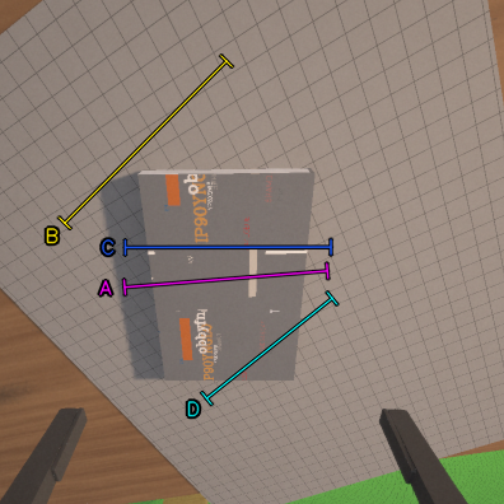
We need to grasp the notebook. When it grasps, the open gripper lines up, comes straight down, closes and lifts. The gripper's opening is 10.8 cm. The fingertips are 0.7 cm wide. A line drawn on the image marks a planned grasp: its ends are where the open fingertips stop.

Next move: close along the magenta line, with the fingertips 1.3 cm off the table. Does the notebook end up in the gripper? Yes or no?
No
